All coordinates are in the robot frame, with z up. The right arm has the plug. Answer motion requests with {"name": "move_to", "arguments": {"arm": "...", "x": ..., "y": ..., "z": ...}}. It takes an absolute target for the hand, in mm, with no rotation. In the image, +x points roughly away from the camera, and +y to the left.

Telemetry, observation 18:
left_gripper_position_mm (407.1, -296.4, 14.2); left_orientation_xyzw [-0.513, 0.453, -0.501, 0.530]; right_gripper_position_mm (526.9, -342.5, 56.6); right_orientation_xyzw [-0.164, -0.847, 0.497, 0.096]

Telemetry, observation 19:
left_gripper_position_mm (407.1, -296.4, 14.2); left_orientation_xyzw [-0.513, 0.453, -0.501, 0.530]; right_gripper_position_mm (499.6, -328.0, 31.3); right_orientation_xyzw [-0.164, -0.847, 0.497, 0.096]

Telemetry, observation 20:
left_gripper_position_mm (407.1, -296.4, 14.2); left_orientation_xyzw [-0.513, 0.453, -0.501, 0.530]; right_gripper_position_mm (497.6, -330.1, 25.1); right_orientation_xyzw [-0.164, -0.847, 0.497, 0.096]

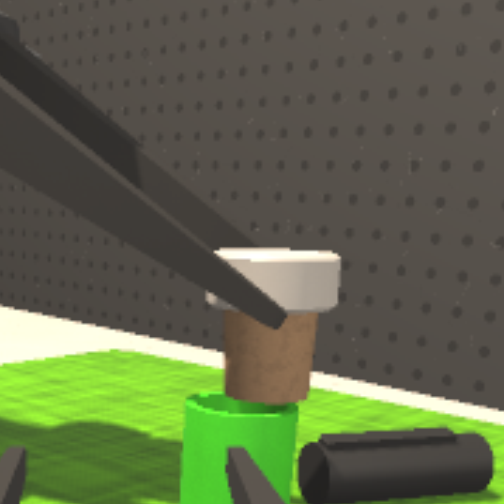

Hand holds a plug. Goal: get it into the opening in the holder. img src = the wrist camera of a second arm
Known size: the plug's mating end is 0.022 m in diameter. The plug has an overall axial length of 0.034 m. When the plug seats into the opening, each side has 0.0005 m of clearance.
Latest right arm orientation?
[-0.164, -0.847, 0.497, 0.096]
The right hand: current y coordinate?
-330.1
